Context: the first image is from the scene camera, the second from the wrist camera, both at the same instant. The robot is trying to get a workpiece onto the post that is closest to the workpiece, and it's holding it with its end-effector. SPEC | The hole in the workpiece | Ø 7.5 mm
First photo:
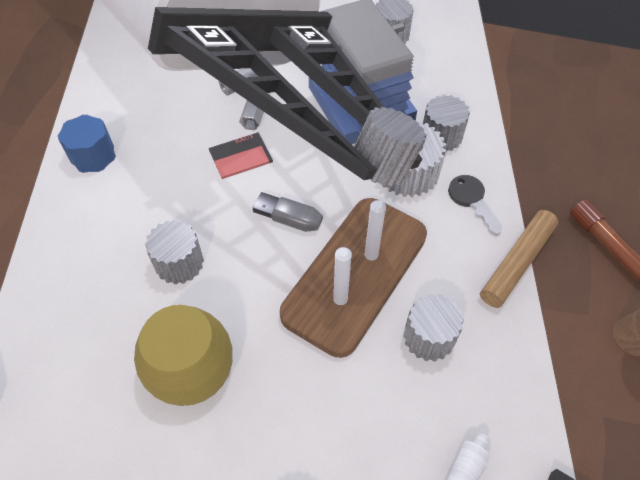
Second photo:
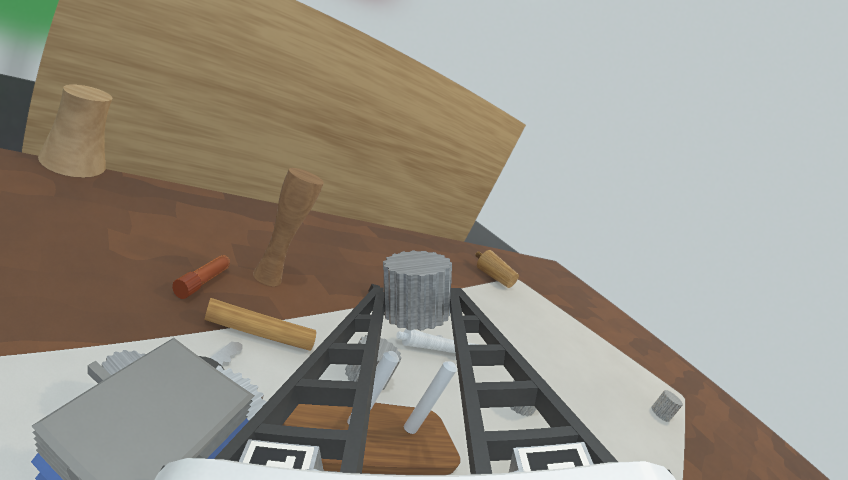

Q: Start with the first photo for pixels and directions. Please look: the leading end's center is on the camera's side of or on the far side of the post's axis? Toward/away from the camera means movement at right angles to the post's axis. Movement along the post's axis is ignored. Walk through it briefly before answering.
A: The first photo: leading end at (377, 167), post at (378, 204)
The second photo: leading end at (417, 314), post at (392, 353)
Let g be the gap along the axis, d the offset away from the first photo's camera, and s the offset to the right in the first photo
s ≈ -2.7 mm
In the first photo it looks 15.9 mm out along the axis: 0.59 g + 0.81 d + 0.01 s = 15.9
In the second photo it looks 18.2 mm out along the axis: 0.86 g - 0.43 d + 0.28 s = 18.2
Solving: g = 23.4 mm, d = 2.6 mm
Answer: Far side

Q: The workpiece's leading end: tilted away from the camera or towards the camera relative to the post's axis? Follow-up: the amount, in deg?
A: 19° towards

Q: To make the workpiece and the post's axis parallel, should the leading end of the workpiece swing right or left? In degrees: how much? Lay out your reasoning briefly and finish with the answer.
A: Leading end at (377, 167)
20 mm back along its center line: (396, 128)
If it were straight, that would be at (381, 135)
The difference has a component of 14.4 px right
At about 2.47 px/mm, that's 14.4 / 2.47 = 5.8 mm
Its tail end leans asin(5.8 / 20) = 17° that way, so its leading end points left
Answer: 17° right

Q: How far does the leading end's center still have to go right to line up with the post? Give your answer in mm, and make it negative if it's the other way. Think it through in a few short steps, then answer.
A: Leading end at (377, 167), post at (378, 204)
Gap along the axis ≈ 23.4 mm
Pushed straight on, it lands at (373, 199)
Its miss has a component of 6.0 px left
Scale that way ≈ 2.17 px/mm
Offset = 6.0 / 2.17 = 2.8 mm
Answer: 2.8
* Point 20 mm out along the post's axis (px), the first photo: (382, 177)
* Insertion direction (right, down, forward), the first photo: [-0.01, 0.53, 0.85]
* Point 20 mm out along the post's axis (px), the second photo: (413, 316)
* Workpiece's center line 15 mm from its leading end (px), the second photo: (417, 279)
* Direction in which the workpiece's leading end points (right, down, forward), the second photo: [-0.01, 0.95, 0.32]
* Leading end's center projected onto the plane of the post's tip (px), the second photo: (392, 358)
